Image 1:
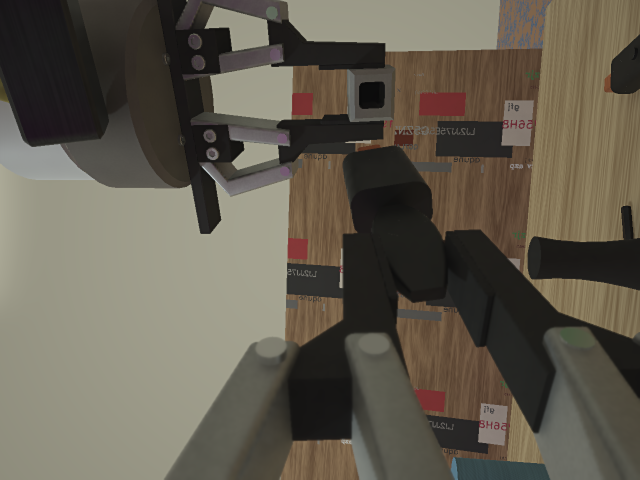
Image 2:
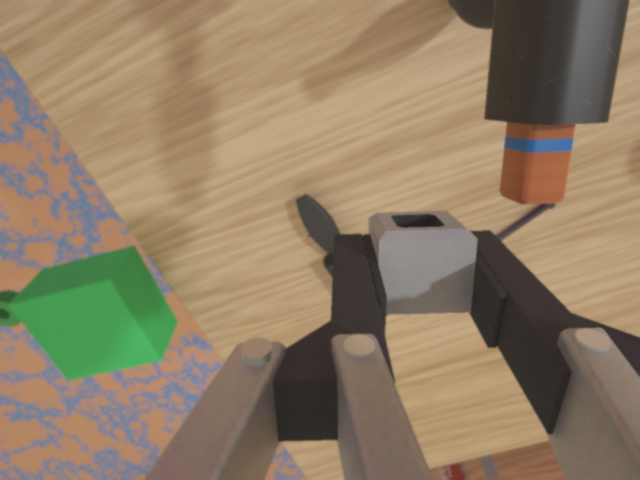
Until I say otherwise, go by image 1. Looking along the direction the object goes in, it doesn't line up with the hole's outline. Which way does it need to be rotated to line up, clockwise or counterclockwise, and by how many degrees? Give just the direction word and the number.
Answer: clockwise 7
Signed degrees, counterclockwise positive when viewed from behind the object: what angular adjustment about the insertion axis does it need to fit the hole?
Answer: -7
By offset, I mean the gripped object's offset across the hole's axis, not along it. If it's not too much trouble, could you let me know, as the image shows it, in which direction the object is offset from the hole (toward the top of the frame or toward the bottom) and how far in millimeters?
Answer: Toward the bottom of the frame, 24.2 mm
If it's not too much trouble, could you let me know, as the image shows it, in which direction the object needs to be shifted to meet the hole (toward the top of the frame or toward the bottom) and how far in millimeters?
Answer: Toward the top of the frame, 24.2 mm
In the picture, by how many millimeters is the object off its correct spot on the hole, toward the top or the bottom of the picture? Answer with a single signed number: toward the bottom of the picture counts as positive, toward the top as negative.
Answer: +24.2 mm
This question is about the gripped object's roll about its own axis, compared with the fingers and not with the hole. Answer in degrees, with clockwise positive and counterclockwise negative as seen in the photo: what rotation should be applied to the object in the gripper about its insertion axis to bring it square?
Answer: +8°
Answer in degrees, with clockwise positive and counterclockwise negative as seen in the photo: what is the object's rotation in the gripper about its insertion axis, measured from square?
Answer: -8°
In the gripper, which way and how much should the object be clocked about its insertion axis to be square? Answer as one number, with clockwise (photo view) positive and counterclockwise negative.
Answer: 8°
